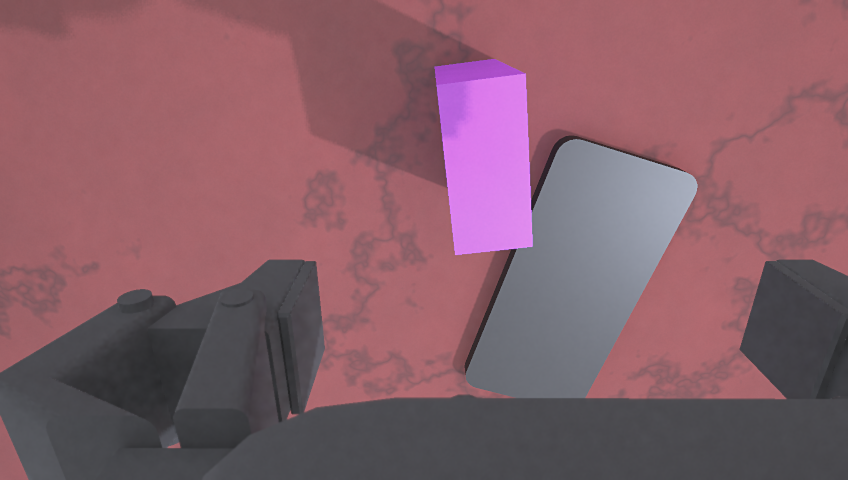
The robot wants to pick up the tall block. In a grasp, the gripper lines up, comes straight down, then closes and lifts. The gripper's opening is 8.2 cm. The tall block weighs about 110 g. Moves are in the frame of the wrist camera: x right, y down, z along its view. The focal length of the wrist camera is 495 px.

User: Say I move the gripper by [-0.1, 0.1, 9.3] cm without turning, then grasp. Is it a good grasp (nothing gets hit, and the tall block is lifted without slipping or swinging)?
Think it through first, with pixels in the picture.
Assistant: Open fingertips: [369, 275] and [586, 275]
Their height above the table: 6.5 cm
Way in: clear.
Between the pads: nothing. They close 0.4 cm to the side of it.
Answer: No.
